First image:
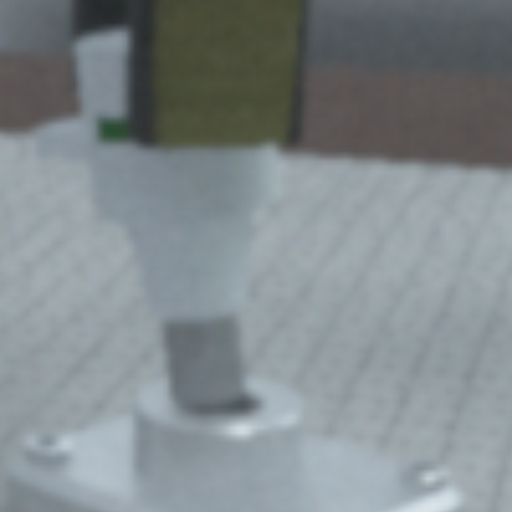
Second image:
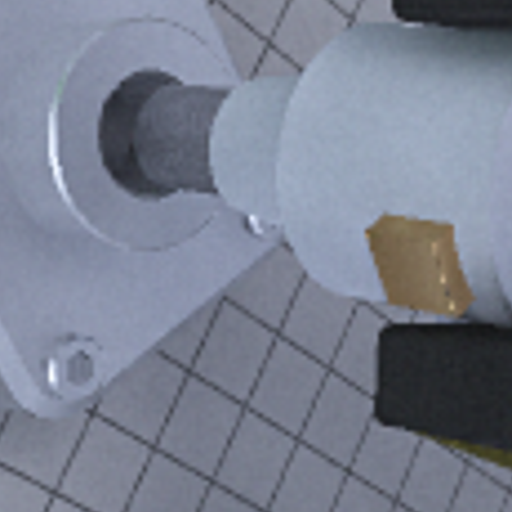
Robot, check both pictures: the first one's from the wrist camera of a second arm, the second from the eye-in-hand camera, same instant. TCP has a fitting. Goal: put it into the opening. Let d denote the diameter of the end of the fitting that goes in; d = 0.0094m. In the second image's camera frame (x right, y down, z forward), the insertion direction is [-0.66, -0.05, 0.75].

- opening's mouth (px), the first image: [219, 400]
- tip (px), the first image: [208, 395]
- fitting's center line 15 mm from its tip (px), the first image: [195, 276]
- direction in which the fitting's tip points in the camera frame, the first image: [0.12, 0.95, 0.30]
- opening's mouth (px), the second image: [151, 134]
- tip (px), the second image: [170, 135]
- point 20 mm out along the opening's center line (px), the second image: [293, 138]
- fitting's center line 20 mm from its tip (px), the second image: [334, 155]
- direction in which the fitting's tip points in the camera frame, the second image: [-0.75, -0.11, 0.65]
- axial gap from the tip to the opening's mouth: 0.8 mm
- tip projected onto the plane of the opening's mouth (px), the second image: [165, 135]
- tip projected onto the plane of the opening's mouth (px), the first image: [208, 401]
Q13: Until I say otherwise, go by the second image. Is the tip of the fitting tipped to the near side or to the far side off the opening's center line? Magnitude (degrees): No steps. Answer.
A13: near side, 7°
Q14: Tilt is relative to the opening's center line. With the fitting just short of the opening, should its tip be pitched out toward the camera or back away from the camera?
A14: Back away from the camera
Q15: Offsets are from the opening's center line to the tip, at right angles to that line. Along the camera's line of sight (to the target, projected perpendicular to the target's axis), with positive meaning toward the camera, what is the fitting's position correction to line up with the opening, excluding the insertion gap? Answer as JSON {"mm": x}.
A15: {"mm": 1.5}
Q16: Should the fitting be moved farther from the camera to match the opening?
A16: No
